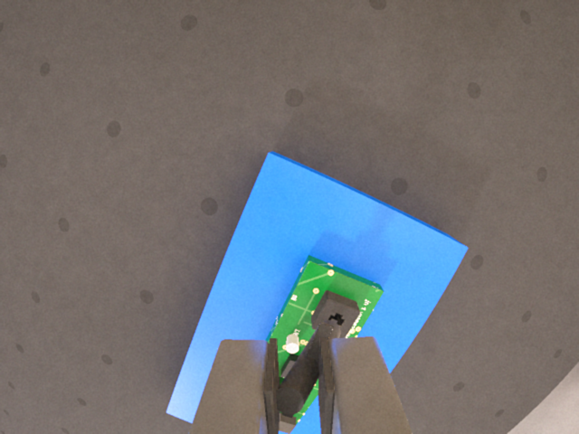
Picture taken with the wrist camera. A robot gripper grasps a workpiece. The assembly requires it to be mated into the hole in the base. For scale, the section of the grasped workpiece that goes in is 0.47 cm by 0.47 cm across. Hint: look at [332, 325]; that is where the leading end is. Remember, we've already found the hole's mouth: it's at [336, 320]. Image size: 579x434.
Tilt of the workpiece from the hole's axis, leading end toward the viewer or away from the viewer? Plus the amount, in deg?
13 deg away
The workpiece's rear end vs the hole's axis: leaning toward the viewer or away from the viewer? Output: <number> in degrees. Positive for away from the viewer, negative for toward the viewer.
-13
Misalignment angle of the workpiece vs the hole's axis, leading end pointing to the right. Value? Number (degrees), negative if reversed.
15
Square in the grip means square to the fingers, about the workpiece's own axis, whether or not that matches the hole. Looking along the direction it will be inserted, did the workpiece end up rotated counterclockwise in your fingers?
No
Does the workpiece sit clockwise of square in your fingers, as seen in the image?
Yes
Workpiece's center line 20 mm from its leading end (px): [317, 351]
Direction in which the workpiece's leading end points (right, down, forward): [0.32, -0.06, 0.95]
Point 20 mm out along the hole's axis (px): [344, 356]
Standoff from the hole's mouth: 3.0 mm
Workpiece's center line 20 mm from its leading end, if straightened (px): [339, 362]
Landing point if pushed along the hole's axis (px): [331, 320]
